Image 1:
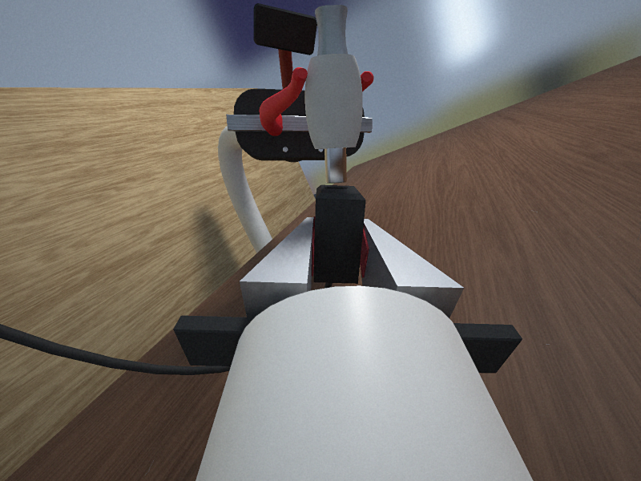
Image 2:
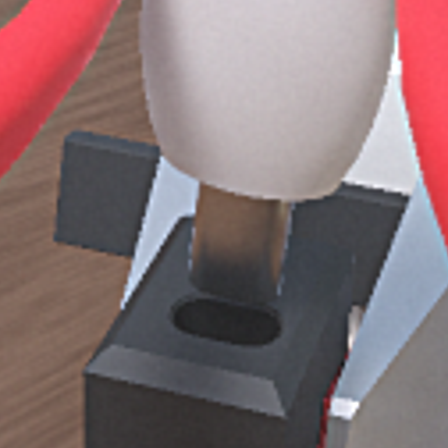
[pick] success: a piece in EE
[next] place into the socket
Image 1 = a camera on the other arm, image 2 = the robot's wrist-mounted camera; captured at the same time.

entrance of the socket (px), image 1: (335, 187)
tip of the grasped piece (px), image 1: (336, 182)
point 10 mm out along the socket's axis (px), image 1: (336, 168)
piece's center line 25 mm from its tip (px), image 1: (334, 131)
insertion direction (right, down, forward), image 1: [-0.03, 0.94, 0.35]
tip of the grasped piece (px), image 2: (233, 285)
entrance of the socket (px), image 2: (227, 319)
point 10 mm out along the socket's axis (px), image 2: (229, 247)
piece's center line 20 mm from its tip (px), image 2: (252, 144)
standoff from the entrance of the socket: 3.1 mm
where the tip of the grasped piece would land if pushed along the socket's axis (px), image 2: (232, 306)
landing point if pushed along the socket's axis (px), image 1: (336, 188)
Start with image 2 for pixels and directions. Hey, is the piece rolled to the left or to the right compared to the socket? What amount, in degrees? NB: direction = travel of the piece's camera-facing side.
3° right
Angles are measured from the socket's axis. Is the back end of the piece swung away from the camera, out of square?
No
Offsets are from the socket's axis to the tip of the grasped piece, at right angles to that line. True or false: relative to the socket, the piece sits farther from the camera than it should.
True
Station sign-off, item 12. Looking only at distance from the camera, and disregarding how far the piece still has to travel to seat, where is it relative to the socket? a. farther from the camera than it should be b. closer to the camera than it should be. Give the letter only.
a
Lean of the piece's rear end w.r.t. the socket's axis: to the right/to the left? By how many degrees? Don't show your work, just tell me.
4° right
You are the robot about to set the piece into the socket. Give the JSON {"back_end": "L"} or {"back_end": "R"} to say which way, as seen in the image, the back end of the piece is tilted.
{"back_end": "R"}
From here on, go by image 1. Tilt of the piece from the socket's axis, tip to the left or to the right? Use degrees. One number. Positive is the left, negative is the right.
-5
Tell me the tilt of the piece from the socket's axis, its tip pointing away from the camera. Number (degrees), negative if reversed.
-1
